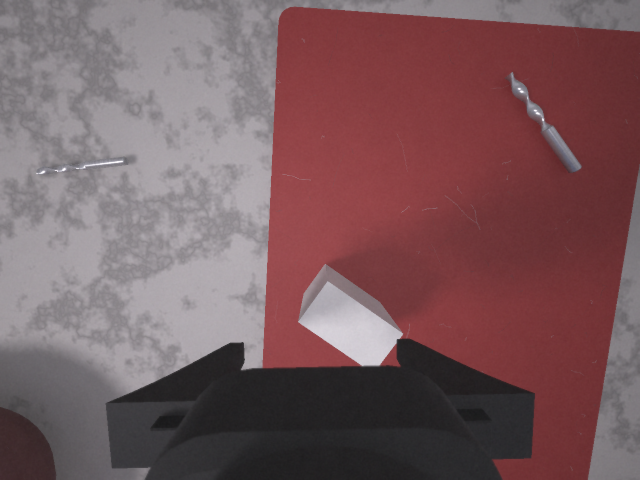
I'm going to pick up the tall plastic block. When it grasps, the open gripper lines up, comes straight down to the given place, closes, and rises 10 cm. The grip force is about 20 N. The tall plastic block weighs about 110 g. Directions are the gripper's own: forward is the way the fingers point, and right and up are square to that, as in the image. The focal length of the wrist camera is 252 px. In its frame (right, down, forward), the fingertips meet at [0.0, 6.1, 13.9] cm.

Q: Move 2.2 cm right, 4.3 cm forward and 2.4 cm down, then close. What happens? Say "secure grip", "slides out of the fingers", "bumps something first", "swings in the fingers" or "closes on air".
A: slides out of the fingers
